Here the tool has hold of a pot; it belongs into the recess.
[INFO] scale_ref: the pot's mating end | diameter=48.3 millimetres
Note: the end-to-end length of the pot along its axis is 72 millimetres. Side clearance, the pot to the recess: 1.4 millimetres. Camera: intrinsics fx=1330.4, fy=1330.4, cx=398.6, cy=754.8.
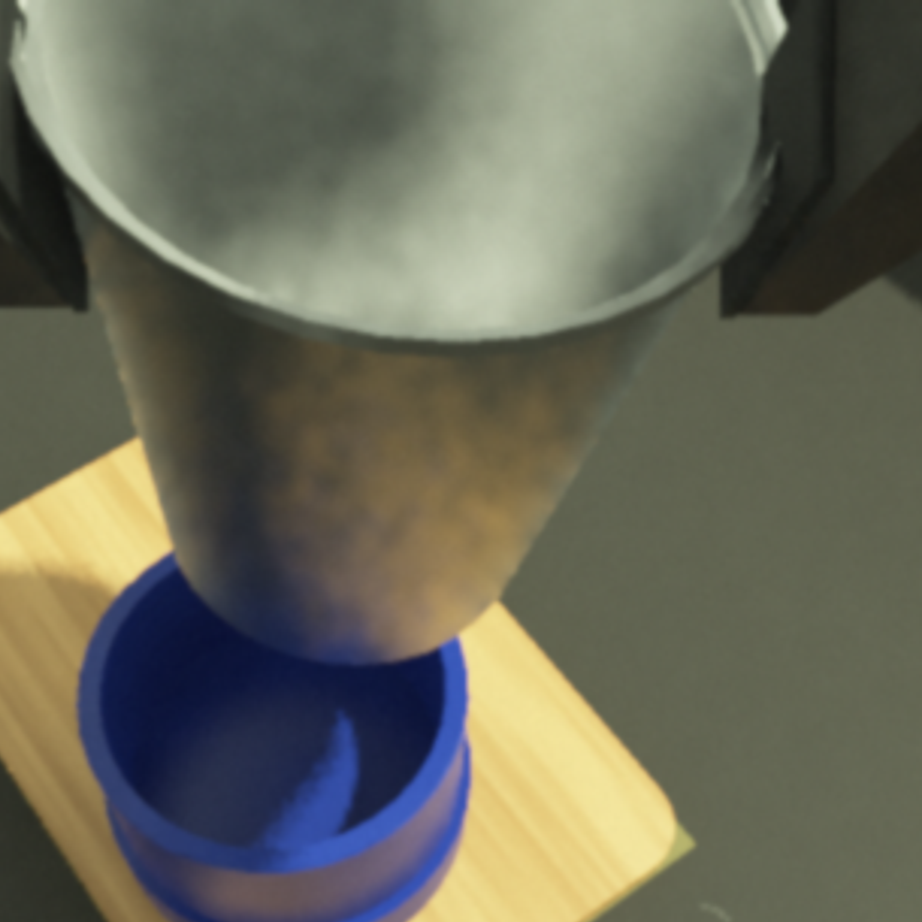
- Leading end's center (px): (346,503)
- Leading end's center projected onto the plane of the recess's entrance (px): (352,602)
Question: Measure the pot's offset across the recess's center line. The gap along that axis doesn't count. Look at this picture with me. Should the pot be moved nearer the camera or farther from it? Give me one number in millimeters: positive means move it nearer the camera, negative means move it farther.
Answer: +12.6 mm
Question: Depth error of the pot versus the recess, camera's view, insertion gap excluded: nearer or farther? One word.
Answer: farther
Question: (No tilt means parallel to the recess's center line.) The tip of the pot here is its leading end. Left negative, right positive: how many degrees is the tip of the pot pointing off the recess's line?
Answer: -6°
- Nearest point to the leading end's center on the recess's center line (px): (256,595)
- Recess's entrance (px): (273,686)
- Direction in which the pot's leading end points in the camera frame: [-0.11, 0.39, 0.91]
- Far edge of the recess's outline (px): (258,539)
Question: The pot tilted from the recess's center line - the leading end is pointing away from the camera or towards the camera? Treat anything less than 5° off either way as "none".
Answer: none
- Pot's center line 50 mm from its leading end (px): (386,220)
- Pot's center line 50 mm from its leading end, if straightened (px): (330,213)
